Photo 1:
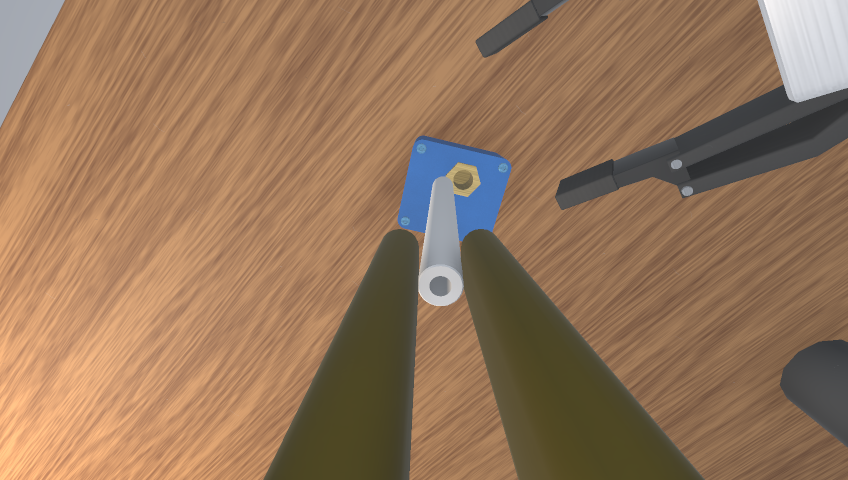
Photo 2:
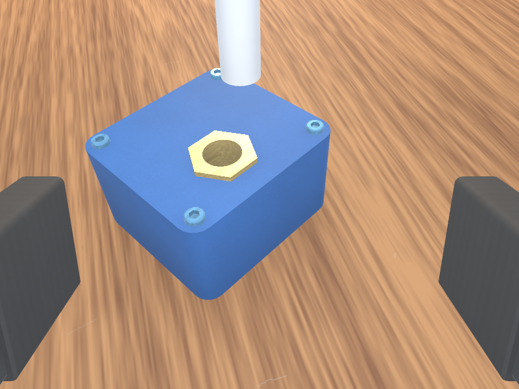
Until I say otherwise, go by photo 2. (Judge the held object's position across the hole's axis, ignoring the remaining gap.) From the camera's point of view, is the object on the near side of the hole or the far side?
The far side.
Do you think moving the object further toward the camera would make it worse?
No
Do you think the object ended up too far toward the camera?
No
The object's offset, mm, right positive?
8.1 mm
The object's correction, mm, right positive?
-8.1 mm
